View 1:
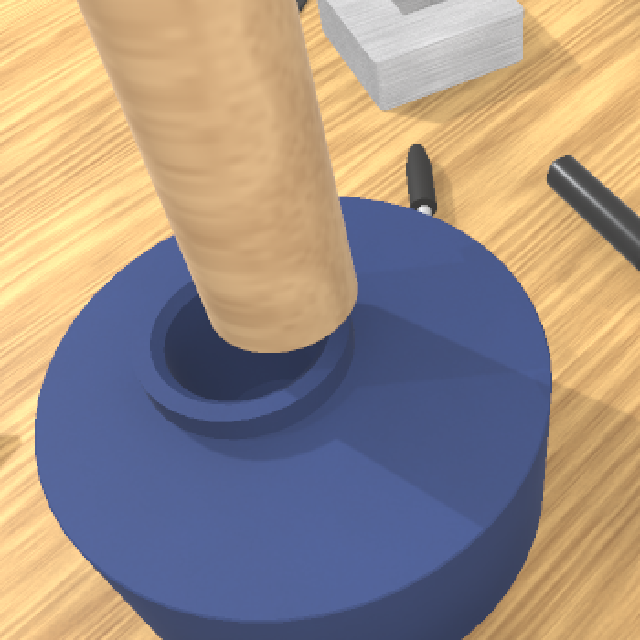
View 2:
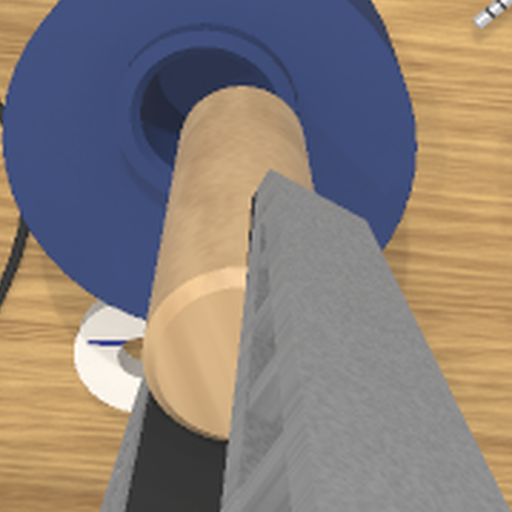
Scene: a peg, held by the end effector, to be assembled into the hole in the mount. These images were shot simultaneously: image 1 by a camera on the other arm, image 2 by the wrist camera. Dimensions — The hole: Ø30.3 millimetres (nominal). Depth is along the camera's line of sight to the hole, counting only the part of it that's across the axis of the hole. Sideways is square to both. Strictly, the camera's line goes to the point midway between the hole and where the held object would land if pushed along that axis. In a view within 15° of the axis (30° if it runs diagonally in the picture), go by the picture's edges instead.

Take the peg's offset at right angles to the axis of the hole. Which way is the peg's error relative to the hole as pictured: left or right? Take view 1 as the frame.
Right

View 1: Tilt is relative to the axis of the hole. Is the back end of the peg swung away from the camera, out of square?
Yes

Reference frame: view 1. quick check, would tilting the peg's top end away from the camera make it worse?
yes

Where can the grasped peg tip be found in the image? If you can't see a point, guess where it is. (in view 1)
(285, 304)

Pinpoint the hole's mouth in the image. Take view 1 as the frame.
(240, 329)

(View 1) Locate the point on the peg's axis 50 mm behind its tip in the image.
(207, 54)

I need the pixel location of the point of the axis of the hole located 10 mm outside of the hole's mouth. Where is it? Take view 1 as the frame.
(227, 293)

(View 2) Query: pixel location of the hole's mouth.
(206, 120)

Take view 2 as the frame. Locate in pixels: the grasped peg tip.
(242, 144)

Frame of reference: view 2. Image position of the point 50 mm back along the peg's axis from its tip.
(242, 232)

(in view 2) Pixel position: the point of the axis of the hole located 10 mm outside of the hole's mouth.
(203, 136)

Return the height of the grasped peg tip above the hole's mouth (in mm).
2.5 mm

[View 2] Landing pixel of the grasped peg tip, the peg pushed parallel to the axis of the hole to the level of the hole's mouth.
(242, 139)

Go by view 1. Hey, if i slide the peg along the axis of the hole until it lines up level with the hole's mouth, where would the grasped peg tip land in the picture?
(288, 313)
